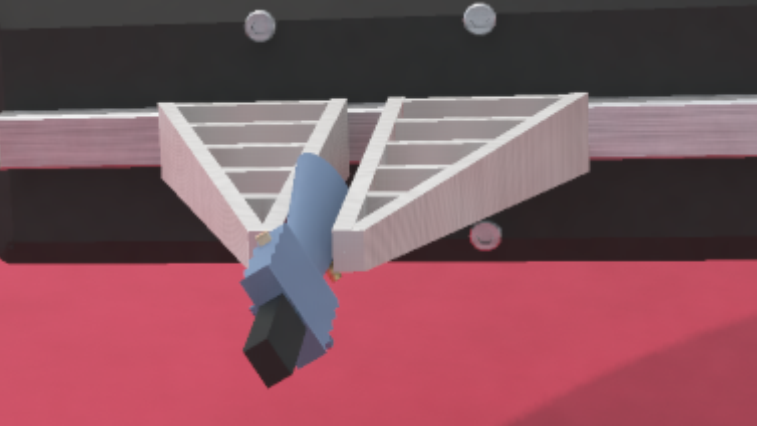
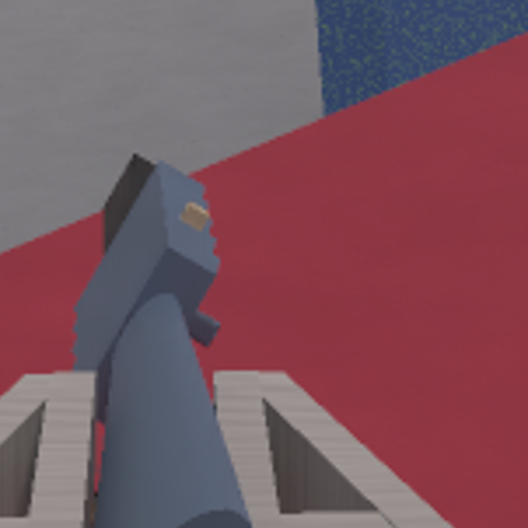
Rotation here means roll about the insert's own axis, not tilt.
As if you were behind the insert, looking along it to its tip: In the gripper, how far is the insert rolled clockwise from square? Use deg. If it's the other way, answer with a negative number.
31
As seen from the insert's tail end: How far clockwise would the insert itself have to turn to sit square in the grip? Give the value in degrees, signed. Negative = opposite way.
-31
